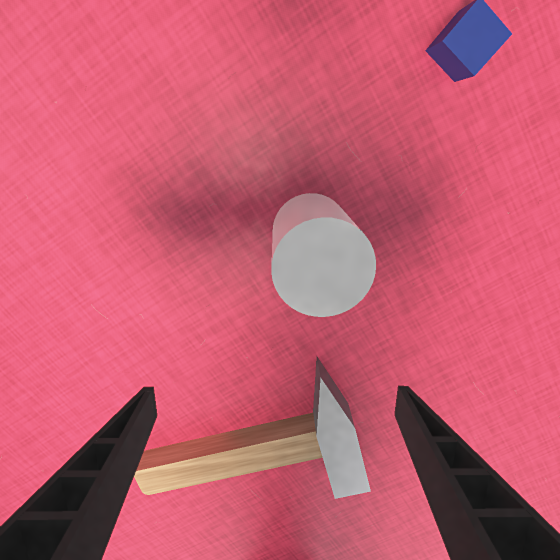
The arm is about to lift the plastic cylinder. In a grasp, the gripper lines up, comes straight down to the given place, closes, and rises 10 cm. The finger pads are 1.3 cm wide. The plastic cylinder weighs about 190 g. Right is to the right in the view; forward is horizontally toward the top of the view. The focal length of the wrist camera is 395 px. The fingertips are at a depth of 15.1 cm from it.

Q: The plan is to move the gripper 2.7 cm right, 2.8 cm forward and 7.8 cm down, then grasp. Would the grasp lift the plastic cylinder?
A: Yes

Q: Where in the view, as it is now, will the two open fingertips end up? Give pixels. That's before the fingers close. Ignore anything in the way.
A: (240, 266) and (409, 266)

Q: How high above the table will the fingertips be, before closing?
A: 8.0 cm
